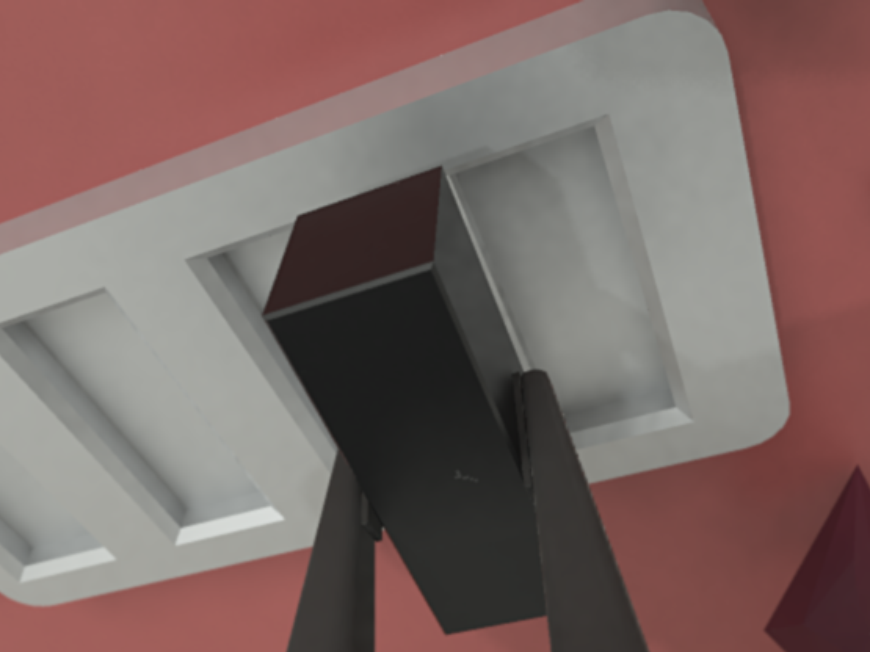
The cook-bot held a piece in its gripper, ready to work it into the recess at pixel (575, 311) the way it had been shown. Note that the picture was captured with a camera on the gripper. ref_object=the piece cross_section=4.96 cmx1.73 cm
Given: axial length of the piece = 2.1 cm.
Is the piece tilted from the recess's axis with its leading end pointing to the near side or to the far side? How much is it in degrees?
Far side, 6 deg
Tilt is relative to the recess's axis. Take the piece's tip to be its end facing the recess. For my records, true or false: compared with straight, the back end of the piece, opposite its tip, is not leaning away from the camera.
True
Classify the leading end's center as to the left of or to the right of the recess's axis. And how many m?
Left, 0.0173 m
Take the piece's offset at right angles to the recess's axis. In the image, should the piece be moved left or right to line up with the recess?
Right
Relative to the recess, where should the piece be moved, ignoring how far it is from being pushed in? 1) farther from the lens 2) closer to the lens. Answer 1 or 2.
1
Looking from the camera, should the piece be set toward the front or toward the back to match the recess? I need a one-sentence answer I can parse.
It should be set toward the back.
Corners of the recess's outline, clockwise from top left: (449, 183), (596, 133), (678, 416), (559, 445)
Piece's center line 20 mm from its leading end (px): (440, 471)
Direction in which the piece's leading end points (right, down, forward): [0.08, -0.60, 0.80]
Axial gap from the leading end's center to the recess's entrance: 0.0162 m
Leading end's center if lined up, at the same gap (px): (588, 391)
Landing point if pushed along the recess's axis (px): (446, 283)
